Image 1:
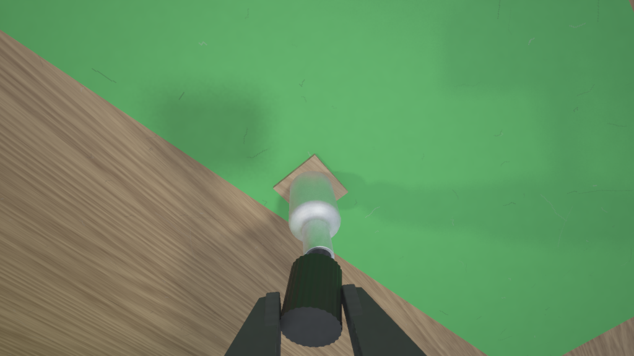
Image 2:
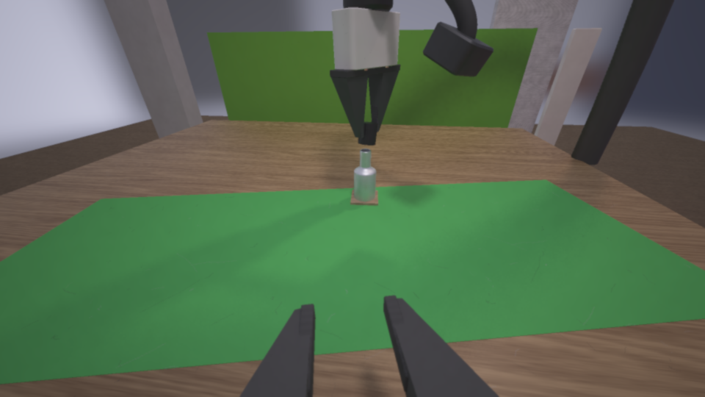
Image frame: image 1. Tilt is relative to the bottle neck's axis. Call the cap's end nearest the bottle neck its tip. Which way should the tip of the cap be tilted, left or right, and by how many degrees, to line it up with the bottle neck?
Left, 9.1 degrees
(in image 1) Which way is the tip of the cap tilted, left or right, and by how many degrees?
Right, 9.1 degrees
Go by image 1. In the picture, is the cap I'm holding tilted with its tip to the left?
No
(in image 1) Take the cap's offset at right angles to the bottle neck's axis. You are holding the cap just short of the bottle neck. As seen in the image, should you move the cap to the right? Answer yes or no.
Yes
